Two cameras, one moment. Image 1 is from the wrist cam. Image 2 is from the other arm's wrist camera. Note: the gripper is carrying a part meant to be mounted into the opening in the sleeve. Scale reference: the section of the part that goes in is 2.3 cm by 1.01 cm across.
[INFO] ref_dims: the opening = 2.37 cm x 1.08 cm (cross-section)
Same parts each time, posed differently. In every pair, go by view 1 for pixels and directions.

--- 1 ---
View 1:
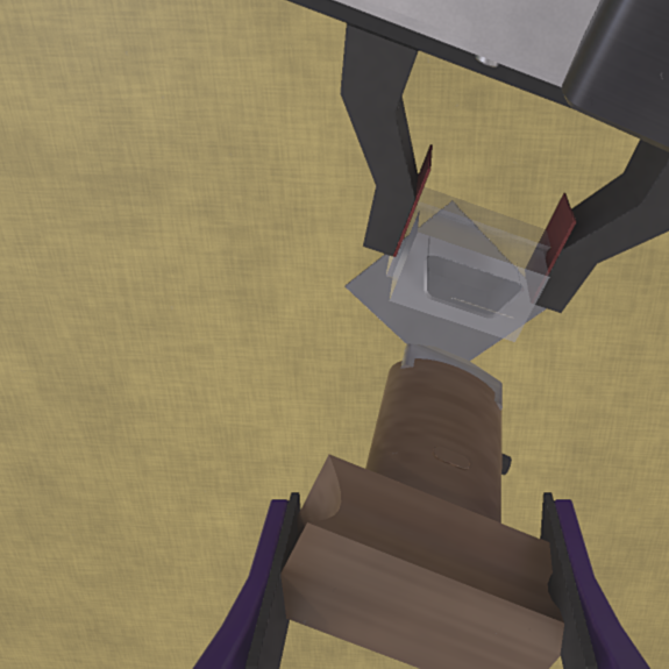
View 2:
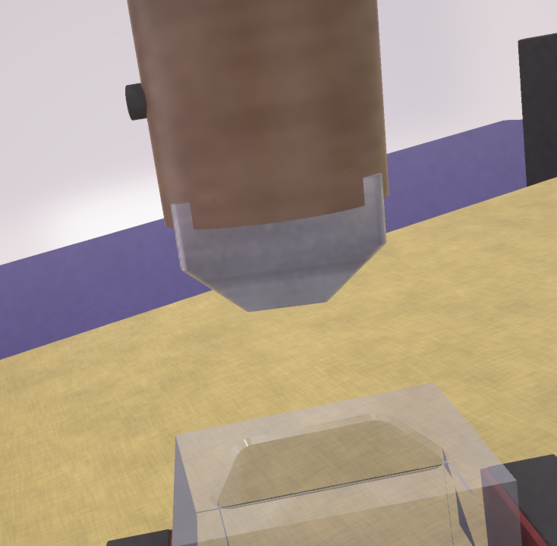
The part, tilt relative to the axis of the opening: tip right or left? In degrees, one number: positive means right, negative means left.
4

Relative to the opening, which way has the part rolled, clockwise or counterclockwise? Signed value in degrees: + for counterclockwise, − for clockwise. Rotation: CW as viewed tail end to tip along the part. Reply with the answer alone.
-3

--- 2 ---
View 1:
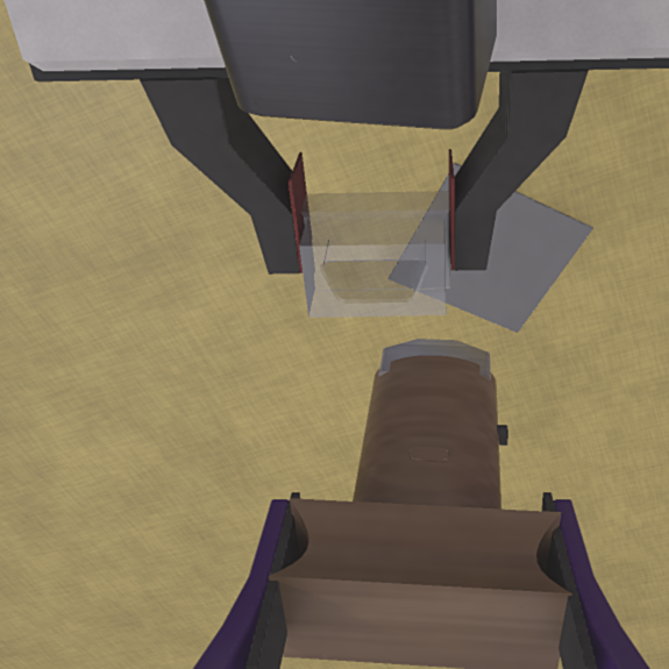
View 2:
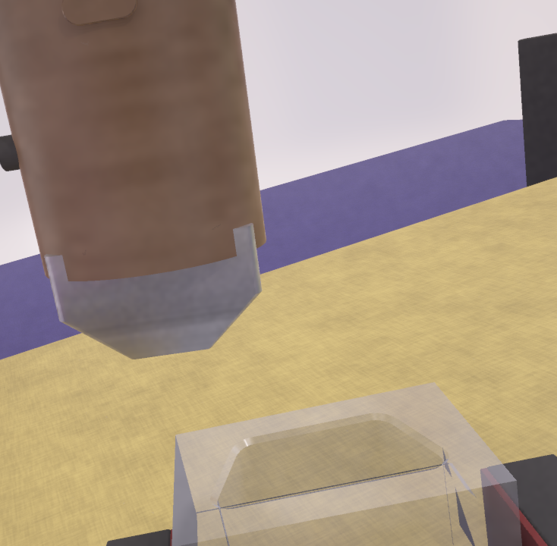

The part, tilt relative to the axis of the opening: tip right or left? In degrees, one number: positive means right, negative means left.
4

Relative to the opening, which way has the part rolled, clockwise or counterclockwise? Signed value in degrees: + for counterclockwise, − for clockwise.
-1

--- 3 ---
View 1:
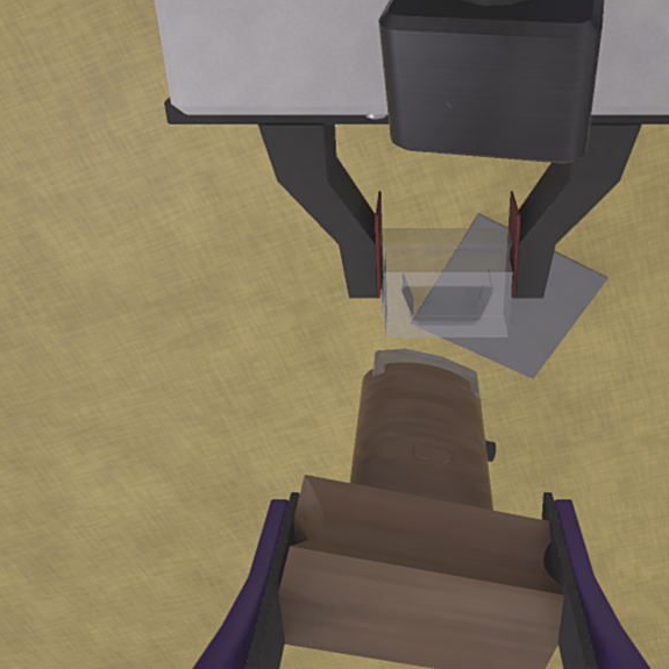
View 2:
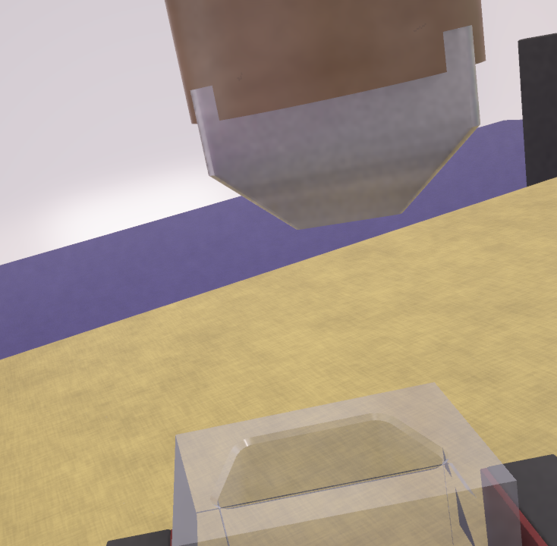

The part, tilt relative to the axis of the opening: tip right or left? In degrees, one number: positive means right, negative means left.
0

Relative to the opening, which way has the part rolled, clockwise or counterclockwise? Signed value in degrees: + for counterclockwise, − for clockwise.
-14

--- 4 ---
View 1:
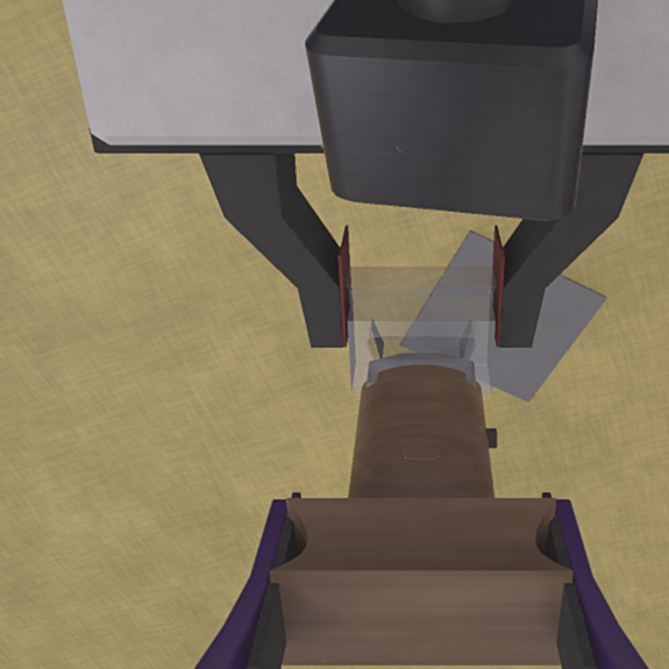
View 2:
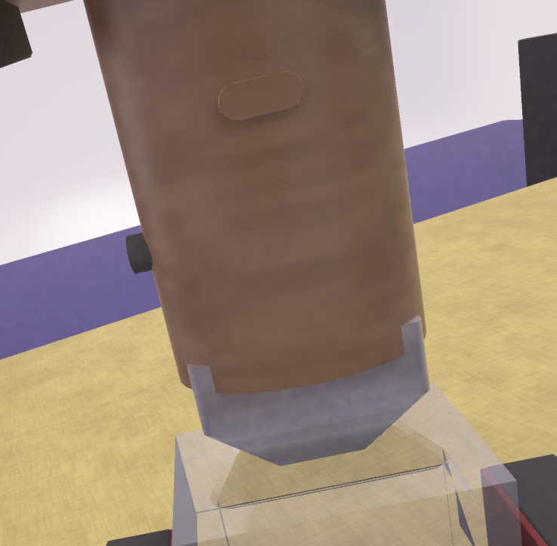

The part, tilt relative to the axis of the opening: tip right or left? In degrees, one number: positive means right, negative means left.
0

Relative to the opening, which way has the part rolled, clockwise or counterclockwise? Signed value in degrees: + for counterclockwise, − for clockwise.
0
